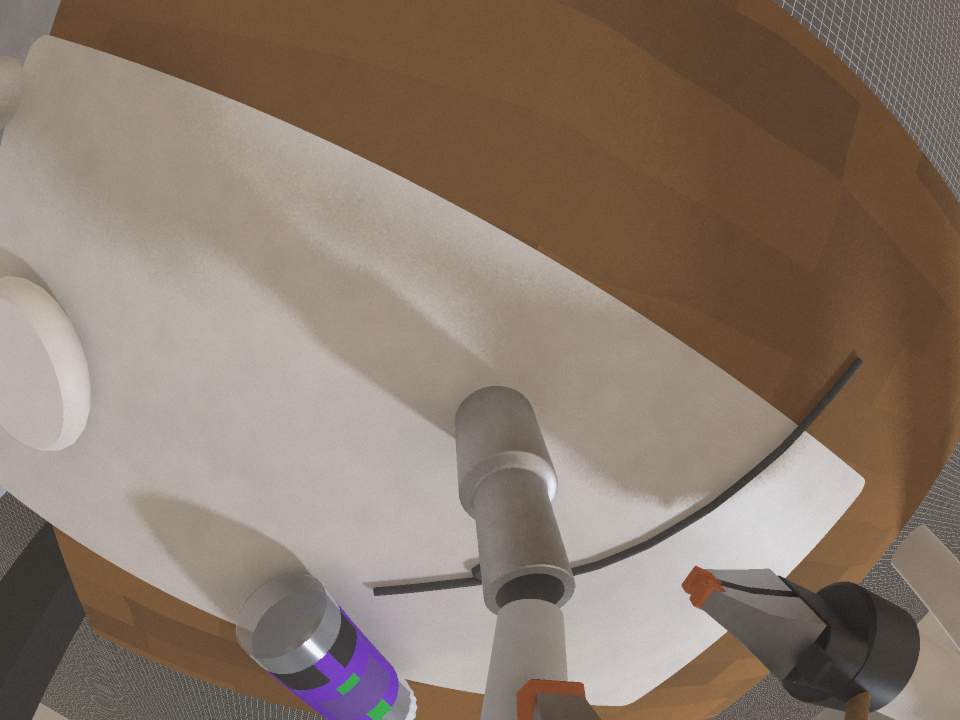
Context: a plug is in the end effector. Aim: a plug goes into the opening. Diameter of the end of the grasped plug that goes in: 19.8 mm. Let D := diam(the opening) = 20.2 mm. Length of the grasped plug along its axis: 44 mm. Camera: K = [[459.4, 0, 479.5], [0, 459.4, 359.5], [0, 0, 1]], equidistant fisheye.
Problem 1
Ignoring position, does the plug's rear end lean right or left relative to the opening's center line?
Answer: left

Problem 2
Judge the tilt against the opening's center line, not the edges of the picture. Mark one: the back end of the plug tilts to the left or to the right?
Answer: left

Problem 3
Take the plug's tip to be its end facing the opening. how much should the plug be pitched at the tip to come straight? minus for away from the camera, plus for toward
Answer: +3°

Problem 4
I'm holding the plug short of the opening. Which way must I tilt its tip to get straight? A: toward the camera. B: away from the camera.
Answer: A

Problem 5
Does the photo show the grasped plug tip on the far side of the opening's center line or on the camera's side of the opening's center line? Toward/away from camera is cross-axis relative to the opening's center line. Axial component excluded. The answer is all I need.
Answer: camera's side
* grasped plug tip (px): (530, 618)
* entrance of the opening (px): (530, 595)
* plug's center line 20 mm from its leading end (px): (527, 680)
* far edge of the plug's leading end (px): (533, 635)
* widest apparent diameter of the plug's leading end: 66 px
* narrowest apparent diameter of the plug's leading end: 37 px
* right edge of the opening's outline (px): (564, 587)
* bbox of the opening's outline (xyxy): [495, 573, 564, 614]
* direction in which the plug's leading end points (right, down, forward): [0.11, -0.37, 0.92]
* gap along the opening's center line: 9 mm
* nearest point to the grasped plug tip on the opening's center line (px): (535, 619)
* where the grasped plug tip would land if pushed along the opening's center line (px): (525, 593)
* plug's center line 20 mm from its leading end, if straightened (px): (542, 680)
